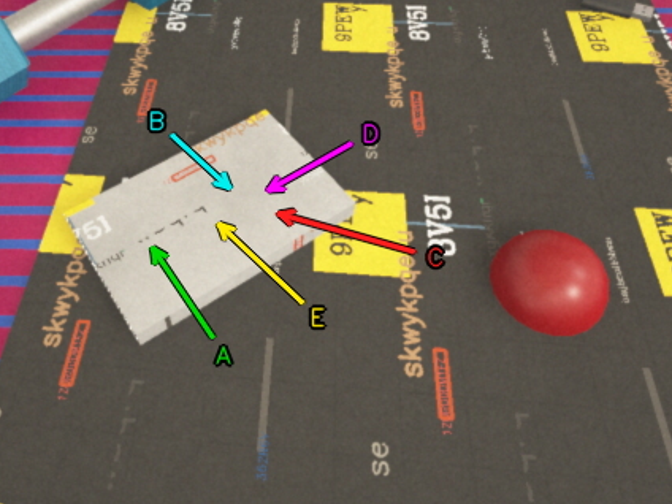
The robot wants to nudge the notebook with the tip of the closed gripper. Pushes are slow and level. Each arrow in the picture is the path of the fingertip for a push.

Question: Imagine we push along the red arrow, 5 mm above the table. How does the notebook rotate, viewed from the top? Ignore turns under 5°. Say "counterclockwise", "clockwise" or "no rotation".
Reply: counterclockwise
